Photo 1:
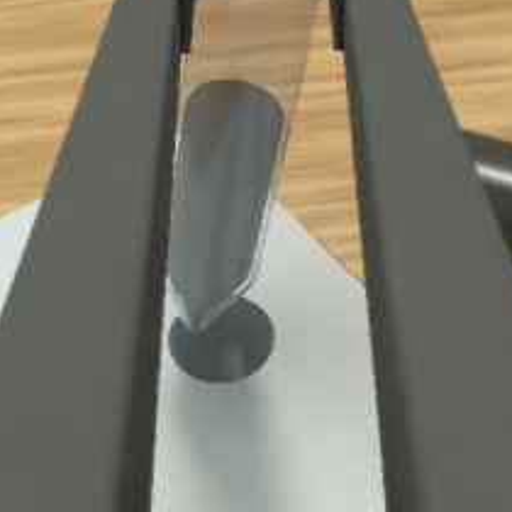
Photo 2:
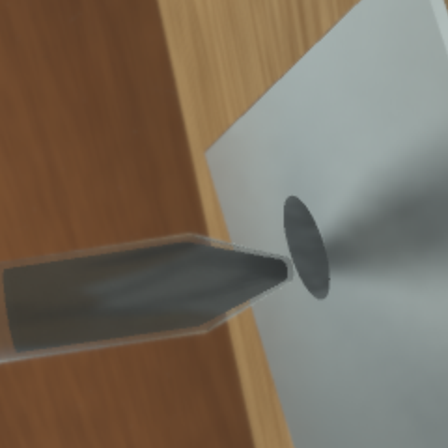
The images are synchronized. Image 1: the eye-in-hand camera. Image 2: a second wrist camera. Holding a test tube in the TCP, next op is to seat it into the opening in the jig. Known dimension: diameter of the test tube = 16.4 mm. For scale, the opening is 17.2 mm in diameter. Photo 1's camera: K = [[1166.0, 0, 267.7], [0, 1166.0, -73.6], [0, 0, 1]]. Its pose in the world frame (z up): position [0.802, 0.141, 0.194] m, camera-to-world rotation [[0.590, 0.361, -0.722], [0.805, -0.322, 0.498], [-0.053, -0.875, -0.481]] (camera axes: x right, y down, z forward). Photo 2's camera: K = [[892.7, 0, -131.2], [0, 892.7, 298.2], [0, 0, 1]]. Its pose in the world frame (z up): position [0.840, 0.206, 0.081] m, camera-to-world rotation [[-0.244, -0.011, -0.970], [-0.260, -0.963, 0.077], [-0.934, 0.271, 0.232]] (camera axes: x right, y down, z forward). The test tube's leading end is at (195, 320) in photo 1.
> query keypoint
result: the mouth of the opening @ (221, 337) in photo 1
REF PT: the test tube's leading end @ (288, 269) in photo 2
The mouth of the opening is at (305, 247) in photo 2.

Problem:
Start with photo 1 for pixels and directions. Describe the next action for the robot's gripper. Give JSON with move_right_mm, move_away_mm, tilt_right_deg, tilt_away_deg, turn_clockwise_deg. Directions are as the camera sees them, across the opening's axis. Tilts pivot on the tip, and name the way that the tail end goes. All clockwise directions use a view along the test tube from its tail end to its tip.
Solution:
{"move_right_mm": 4.0, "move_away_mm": -1.6, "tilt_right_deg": -9, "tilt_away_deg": 2, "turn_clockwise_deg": 0}
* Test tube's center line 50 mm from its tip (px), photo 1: (239, 86)
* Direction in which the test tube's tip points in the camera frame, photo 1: [-0.15, 0.82, 0.55]
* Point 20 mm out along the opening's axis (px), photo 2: (178, 282)
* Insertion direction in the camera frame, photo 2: [0.95, -0.27, -0.16]
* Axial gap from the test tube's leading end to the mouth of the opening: 2 mm
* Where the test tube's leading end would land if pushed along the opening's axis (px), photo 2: (303, 265)
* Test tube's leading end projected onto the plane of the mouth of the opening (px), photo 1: (196, 330)
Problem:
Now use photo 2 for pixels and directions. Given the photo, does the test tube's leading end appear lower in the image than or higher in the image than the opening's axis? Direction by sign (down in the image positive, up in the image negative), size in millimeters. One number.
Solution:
+3
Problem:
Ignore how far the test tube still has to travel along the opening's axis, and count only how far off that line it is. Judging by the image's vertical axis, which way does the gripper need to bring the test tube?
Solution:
Up
